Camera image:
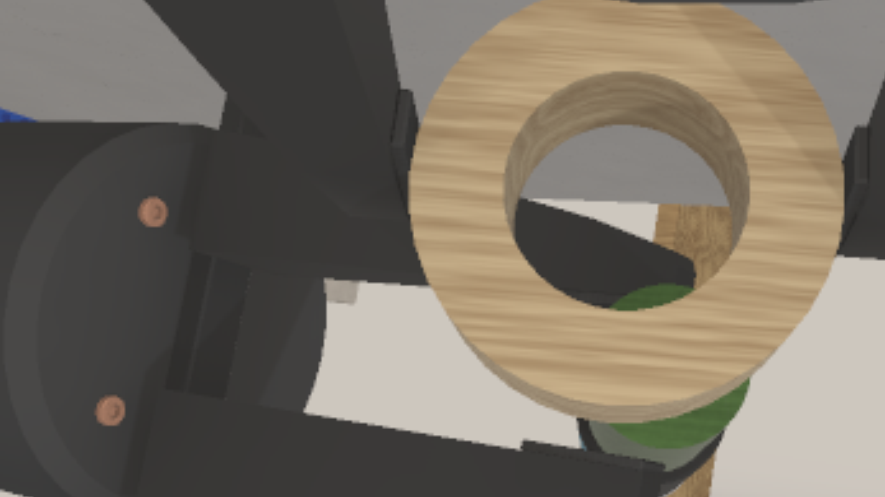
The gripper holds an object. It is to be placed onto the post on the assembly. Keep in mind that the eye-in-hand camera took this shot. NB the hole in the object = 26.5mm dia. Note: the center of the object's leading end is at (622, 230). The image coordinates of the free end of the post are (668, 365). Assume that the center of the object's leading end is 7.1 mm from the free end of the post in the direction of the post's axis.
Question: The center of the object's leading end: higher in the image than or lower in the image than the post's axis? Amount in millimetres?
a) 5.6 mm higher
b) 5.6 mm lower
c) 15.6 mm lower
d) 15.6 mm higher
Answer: d

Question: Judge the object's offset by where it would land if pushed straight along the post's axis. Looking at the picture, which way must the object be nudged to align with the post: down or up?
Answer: Down

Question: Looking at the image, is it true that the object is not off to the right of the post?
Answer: Yes

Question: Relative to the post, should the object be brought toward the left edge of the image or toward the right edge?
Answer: It should be brought toward the right edge.

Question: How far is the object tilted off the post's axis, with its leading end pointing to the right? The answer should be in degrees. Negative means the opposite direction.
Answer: 0
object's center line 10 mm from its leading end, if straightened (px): (624, 210)
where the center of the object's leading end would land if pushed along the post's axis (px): (621, 243)
